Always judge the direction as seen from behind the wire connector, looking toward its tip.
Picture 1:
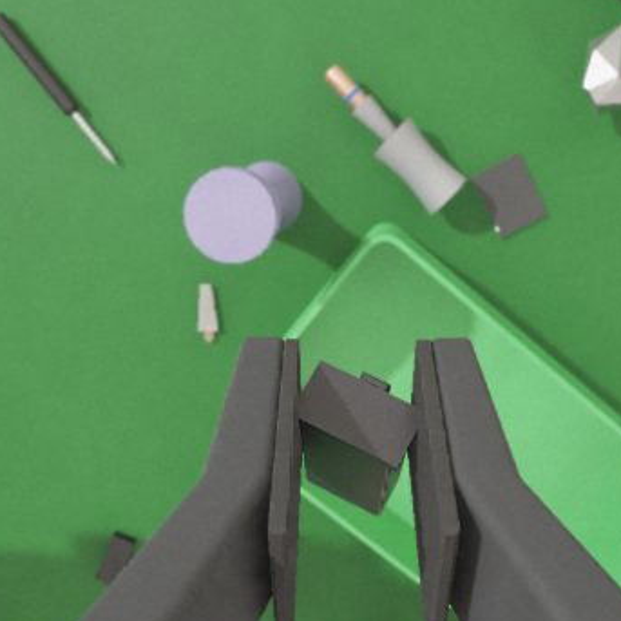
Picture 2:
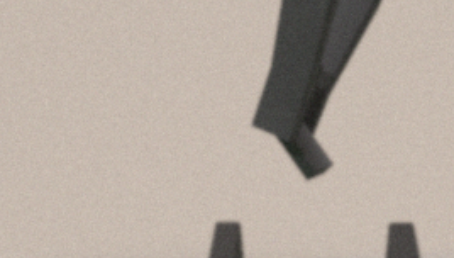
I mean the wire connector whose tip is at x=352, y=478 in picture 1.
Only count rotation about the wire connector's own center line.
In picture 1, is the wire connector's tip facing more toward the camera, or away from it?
away
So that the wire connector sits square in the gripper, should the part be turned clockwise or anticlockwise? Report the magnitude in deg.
28 deg anticlockwise
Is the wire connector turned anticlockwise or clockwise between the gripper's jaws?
clockwise
